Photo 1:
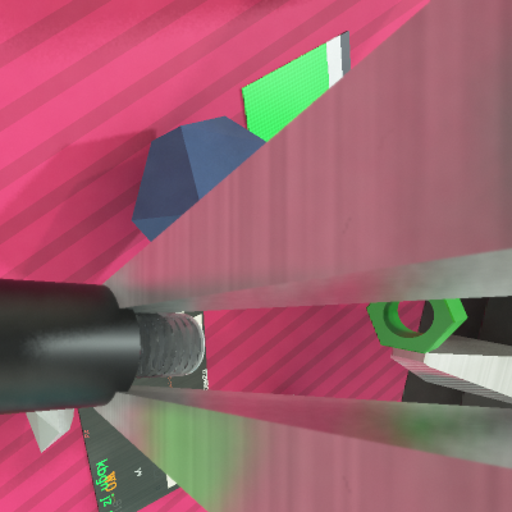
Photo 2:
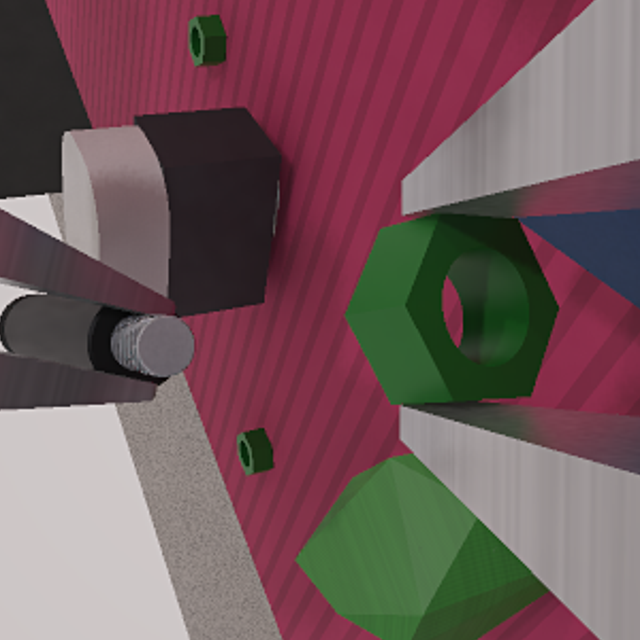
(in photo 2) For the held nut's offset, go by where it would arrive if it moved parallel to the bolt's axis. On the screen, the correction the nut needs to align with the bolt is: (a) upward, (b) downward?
(b) downward
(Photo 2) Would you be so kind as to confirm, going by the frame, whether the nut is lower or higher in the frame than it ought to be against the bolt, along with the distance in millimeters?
Higher, 6.0 mm
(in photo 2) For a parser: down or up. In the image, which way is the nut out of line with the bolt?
up
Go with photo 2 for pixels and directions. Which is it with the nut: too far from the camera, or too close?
Too far from the camera, 1.3 mm.
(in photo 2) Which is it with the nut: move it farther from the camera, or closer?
Move it closer to the camera, 1.3 mm.
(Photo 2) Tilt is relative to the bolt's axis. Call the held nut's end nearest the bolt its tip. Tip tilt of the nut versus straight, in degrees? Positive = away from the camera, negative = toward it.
-7.6°
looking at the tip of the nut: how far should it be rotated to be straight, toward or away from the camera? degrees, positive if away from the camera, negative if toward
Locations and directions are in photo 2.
+7.6°
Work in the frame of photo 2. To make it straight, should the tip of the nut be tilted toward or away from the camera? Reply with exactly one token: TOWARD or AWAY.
AWAY
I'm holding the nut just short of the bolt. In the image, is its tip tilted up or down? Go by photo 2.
Down
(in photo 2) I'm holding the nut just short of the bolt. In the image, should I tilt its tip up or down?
Up
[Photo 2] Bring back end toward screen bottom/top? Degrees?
Toward screen bottom, 7.5°
